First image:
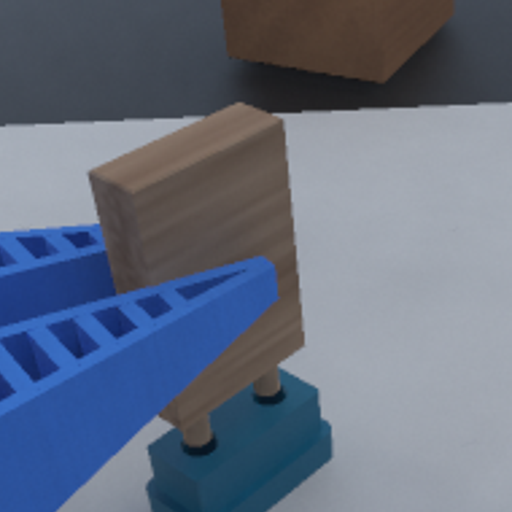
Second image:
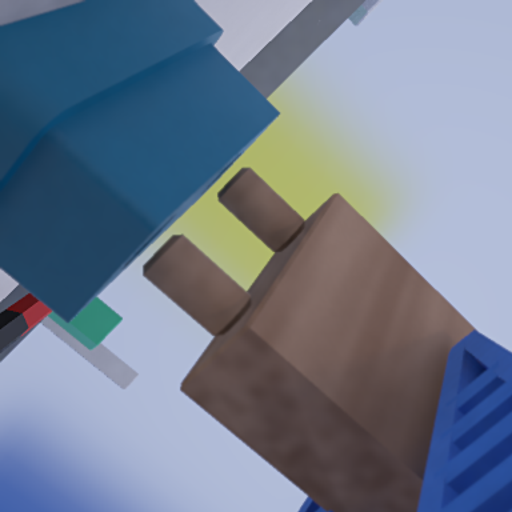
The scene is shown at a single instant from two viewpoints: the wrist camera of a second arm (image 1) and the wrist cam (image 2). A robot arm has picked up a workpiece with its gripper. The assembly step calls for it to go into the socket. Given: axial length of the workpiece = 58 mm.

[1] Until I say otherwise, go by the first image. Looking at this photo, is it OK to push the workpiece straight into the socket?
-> Yes. It's lined up and straight, so slide it straight in.
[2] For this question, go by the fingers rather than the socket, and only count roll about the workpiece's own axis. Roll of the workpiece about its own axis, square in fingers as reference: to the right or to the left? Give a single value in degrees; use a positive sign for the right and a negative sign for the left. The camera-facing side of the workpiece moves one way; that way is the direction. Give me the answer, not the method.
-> 11
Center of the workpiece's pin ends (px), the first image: (233, 413)
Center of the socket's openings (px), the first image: (235, 418)
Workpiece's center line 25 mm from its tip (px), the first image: (217, 311)
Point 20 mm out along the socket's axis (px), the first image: (223, 338)
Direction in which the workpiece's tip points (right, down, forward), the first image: [-0.01, 0.77, 0.64]
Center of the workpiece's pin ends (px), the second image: (197, 211)
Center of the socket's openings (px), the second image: (188, 204)
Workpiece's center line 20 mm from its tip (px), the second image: (338, 340)
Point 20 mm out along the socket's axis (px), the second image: (330, 334)
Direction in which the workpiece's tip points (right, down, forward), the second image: [-0.69, -0.67, -0.28]
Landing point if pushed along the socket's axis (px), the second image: (189, 203)
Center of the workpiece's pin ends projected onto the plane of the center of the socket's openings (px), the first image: (234, 418)
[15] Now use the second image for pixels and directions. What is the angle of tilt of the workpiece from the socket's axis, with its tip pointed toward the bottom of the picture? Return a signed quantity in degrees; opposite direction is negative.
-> 0
